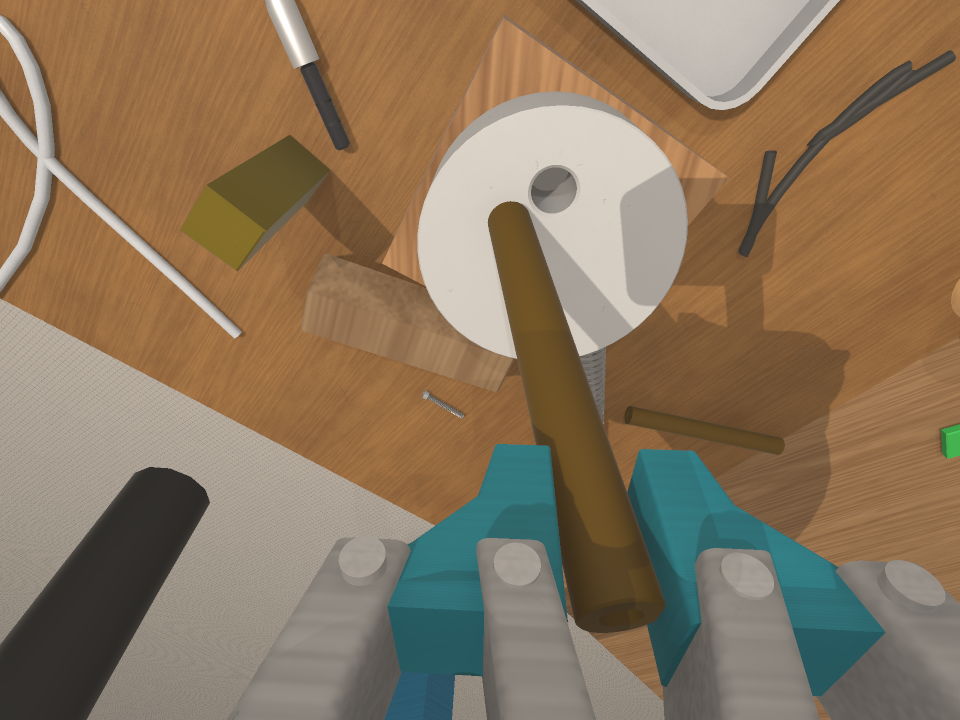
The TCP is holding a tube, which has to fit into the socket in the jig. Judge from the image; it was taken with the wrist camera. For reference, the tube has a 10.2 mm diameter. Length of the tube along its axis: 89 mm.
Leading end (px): (509, 221)
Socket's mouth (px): (554, 192)
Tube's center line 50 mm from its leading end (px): (551, 370)
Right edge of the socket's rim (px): (577, 187)
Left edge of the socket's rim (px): (531, 196)
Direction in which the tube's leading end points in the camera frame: [-0.08, -0.70, 0.71]
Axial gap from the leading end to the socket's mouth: 2 mm
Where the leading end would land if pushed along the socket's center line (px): (508, 218)
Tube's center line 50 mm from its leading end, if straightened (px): (512, 334)
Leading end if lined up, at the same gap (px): (554, 194)

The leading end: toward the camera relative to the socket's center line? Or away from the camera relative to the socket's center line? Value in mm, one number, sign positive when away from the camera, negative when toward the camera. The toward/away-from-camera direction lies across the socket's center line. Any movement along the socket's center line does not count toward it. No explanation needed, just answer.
4

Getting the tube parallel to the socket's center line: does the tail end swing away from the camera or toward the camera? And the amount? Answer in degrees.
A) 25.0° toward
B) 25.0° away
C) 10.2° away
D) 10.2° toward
D

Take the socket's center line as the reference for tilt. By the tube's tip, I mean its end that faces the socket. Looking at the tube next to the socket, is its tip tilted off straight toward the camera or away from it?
Its tip is tilted off toward the camera.

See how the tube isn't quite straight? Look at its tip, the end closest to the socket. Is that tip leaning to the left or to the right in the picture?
Left

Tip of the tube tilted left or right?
Left

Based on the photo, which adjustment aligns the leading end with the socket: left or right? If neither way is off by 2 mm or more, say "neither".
Right

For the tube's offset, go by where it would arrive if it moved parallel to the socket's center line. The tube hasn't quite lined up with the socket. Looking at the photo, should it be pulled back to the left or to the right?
It should be pulled back to the right.
